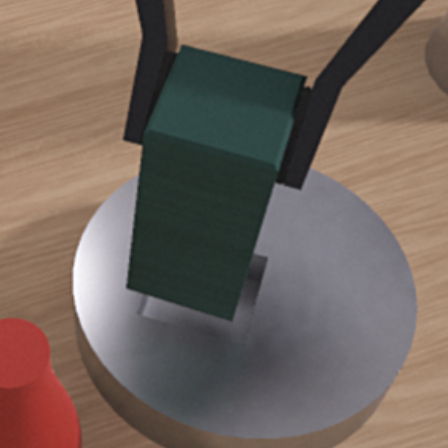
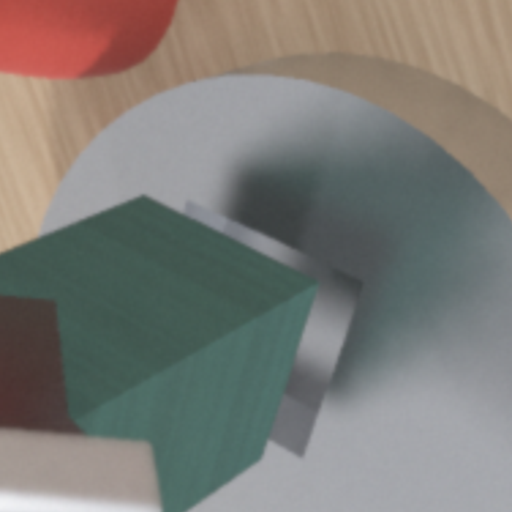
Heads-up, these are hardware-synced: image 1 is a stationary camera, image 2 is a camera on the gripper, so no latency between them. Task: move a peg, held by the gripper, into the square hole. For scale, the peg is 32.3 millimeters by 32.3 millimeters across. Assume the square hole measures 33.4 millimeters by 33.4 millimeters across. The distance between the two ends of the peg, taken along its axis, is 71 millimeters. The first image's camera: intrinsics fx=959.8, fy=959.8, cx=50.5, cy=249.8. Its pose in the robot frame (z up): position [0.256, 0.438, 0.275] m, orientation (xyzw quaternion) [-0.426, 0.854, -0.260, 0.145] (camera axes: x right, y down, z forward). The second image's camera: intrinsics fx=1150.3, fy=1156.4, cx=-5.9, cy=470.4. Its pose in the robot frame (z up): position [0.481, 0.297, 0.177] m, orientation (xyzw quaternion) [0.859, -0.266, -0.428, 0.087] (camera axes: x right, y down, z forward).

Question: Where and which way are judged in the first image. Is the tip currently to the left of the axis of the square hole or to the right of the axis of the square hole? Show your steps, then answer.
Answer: Tip at (193, 263), square hole at (203, 285)
Gap along the axis ≈ 11.1 mm
Pushed straight in, it lands at (189, 283)
Its miss has a component of 14.1 px to the left
Scale that way ≈ 3.25 px/mm
Offset = 14.1 / 3.25 = 4.3 mm
So: Left
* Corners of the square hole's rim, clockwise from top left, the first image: (166, 230), (268, 257), (244, 345), (136, 314)
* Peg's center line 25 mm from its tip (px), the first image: (203, 215)
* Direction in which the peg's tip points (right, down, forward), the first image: [0.01, 0.56, 0.83]
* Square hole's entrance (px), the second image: (245, 330)
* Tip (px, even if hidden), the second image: (208, 325)
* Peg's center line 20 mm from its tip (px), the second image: (129, 369)
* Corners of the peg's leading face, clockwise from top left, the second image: (153, 202), (315, 283), (261, 446), (119, 361)
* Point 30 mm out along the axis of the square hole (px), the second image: (134, 391)
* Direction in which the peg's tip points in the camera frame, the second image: [0.69, -0.39, 0.60]
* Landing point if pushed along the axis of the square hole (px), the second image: (247, 305)
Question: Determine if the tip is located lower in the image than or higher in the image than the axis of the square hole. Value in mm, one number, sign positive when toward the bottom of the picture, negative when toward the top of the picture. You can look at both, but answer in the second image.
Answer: -3.5
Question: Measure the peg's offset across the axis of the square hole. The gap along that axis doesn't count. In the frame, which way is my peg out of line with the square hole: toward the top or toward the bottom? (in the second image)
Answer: top
